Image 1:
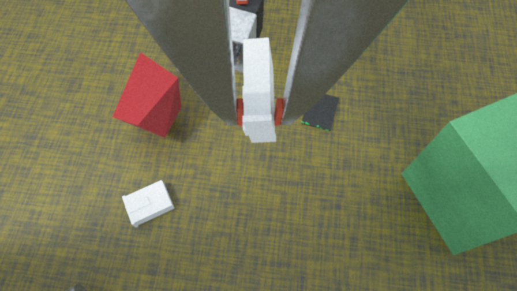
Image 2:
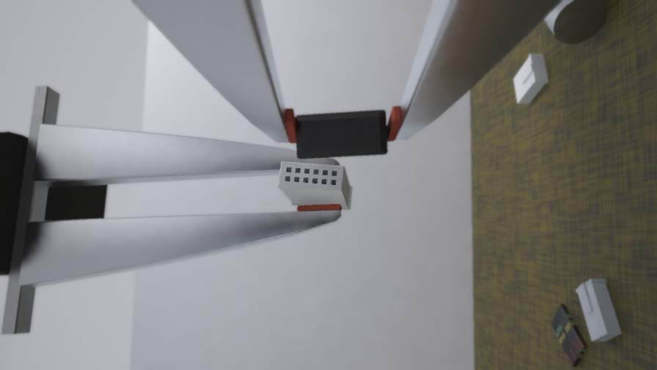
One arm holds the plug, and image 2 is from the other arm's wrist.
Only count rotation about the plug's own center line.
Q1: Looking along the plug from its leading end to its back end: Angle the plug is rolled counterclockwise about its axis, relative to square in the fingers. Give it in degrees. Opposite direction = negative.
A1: -7.5
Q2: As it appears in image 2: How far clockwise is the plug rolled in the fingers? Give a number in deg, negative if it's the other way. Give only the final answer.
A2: 7.5
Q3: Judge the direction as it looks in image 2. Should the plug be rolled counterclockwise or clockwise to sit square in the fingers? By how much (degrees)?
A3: Counterclockwise, 7.5 degrees
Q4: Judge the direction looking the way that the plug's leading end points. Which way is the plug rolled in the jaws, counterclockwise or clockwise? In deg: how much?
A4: Counterclockwise, 7.5 degrees
